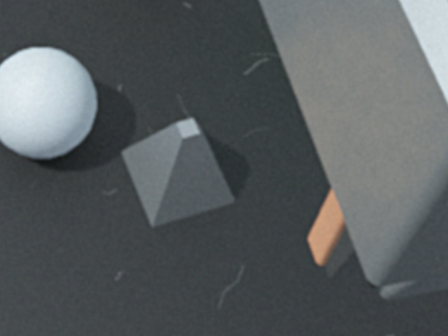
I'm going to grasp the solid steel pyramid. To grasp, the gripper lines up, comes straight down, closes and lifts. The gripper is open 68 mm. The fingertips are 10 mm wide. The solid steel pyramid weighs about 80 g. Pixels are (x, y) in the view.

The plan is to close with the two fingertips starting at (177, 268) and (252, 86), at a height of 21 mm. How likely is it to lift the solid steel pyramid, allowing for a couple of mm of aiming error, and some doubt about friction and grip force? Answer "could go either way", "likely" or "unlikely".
unlikely
